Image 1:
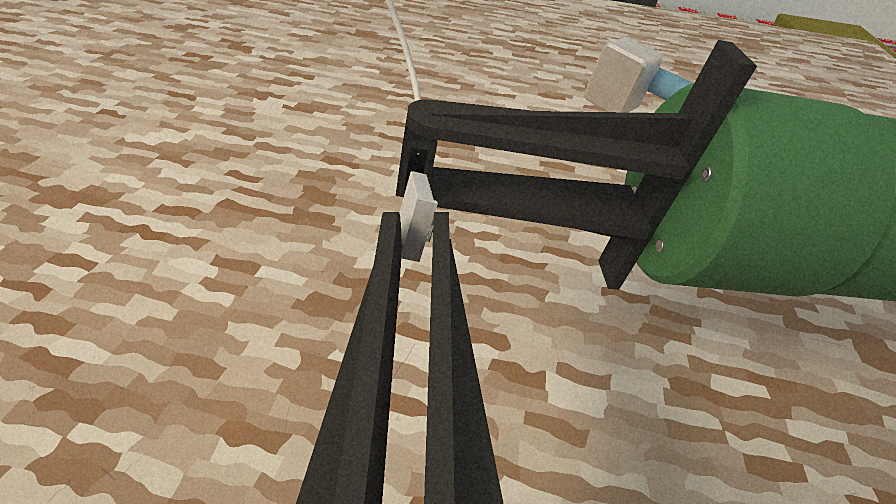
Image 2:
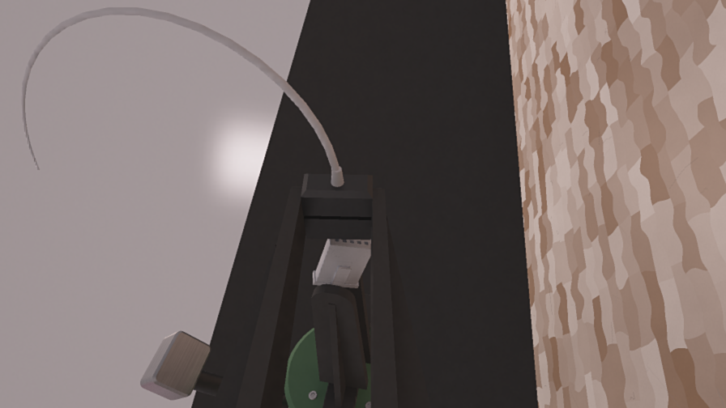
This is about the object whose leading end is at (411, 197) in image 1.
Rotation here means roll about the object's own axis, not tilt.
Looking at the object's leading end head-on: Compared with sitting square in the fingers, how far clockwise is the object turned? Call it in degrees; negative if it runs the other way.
-17
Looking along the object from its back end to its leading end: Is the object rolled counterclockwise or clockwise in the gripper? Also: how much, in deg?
Clockwise, 17°
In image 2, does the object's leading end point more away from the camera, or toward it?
Toward
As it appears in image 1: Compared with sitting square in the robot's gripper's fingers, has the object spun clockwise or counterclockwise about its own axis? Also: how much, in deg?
Clockwise, 17°
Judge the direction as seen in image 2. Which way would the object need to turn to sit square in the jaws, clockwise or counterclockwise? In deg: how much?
Clockwise, 17°
